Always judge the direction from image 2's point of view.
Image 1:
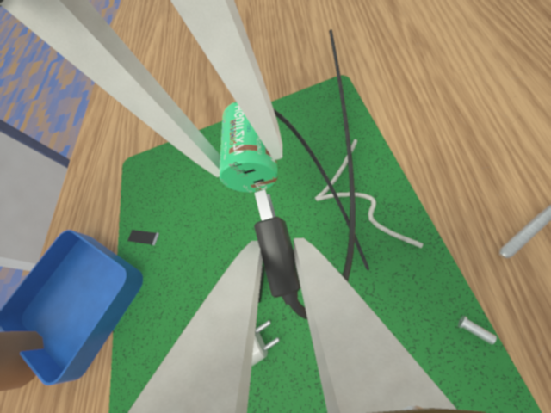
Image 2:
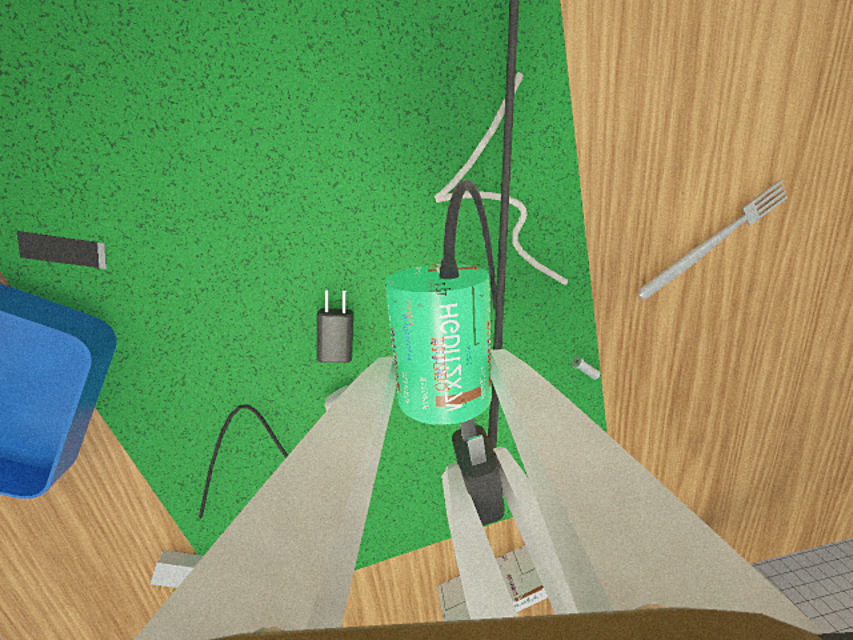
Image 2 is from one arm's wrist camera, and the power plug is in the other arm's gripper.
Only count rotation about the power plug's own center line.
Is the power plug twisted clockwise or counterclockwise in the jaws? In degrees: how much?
Clockwise, 10°
